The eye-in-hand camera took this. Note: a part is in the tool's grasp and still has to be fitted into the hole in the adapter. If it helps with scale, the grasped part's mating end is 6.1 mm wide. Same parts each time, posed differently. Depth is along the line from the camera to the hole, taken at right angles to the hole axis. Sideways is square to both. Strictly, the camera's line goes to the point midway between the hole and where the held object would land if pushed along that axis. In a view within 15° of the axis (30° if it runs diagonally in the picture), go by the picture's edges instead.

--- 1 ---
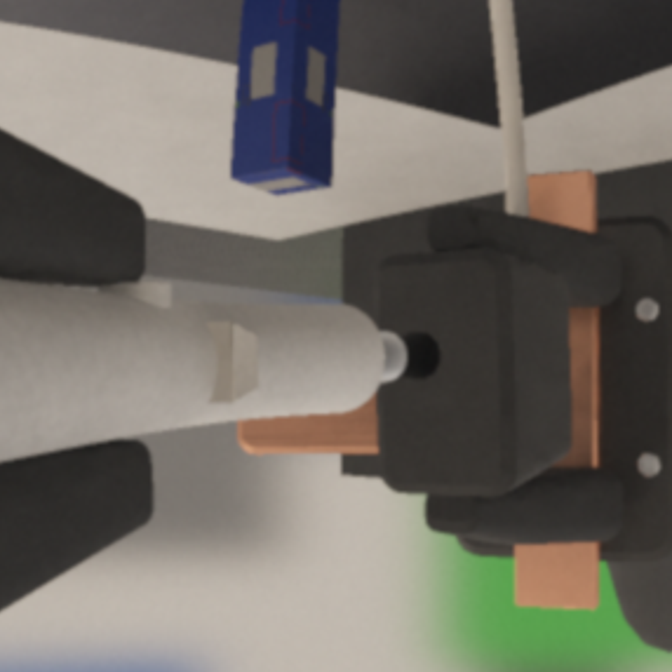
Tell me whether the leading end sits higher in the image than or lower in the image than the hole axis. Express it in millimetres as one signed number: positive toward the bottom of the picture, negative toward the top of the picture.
0.0

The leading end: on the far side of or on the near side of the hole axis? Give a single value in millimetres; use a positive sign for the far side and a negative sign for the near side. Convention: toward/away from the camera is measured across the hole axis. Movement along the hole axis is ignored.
0.0

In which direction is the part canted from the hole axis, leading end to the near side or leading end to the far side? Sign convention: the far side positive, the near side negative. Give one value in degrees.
0

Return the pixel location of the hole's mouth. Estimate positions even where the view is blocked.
(417,355)

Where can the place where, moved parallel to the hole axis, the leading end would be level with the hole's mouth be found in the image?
(417,355)

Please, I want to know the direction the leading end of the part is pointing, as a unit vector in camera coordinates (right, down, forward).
[0.33, -0.01, 0.94]

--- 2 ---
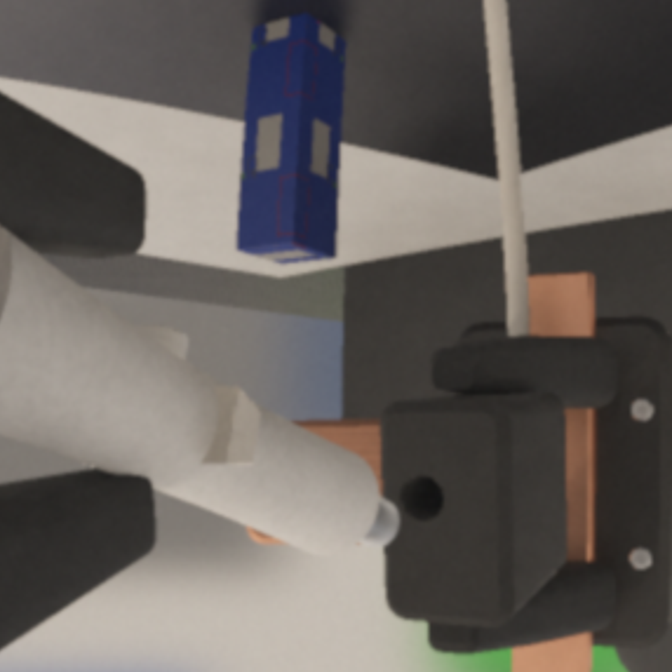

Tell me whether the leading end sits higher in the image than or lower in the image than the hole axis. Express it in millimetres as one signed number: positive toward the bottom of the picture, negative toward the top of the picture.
0.9

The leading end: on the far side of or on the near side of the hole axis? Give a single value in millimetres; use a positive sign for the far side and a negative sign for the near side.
-1.9

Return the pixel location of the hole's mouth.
(422,497)

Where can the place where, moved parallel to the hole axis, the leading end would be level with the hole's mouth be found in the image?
(435,499)

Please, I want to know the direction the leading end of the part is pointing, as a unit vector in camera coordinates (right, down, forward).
[0.31, 0.36, 0.88]
